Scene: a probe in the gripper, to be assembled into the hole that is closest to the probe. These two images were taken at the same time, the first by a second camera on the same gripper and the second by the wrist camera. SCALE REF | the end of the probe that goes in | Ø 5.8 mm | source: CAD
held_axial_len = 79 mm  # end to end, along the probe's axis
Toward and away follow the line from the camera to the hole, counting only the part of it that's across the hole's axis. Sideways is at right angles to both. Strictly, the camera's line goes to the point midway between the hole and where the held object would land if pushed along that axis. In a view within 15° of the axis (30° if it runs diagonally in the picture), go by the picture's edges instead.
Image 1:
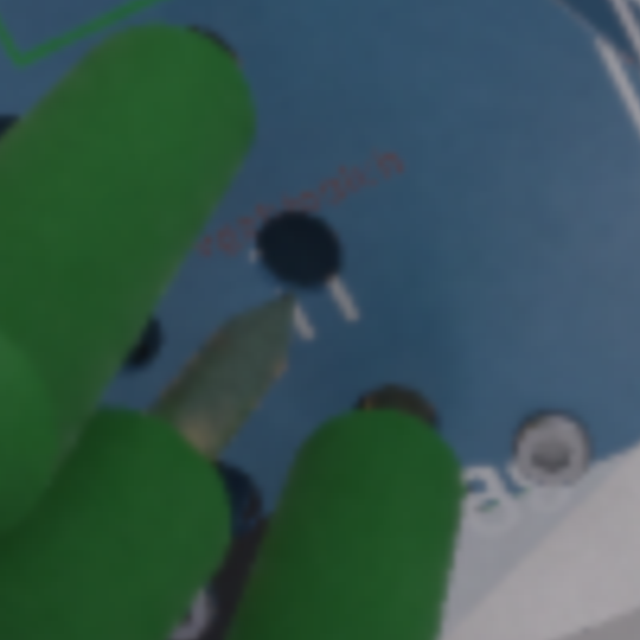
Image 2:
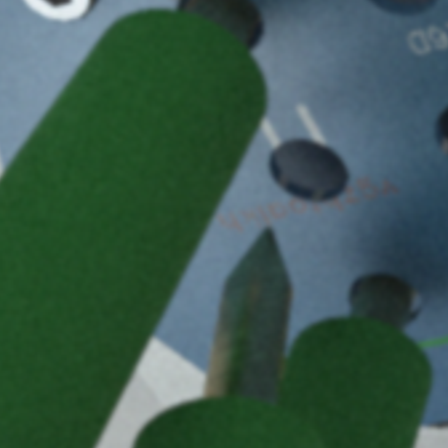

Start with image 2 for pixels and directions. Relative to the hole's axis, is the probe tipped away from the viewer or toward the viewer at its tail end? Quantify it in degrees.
6° toward
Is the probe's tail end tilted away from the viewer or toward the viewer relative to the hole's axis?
Toward
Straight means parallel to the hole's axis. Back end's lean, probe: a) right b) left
a
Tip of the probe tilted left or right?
Left
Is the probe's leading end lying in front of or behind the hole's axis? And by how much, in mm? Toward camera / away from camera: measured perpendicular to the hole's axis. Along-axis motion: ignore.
0.7 mm behind
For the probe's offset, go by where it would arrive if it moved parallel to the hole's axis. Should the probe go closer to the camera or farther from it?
Closer
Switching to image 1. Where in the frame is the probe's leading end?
[291, 297]
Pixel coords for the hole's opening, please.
[297, 254]
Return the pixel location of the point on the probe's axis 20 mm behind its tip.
[185, 429]
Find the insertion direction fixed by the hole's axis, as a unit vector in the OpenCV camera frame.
[0.04, -0.30, 0.95]
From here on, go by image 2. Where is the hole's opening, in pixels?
[308, 171]
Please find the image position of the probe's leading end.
[268, 230]
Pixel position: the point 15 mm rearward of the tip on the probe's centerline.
[250, 338]
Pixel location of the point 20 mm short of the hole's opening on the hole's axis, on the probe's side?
[247, 308]
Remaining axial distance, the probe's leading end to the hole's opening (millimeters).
9.1 mm
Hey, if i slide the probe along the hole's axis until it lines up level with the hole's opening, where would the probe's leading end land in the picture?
[295, 171]
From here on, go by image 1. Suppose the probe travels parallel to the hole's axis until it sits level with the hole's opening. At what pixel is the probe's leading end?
[312, 250]
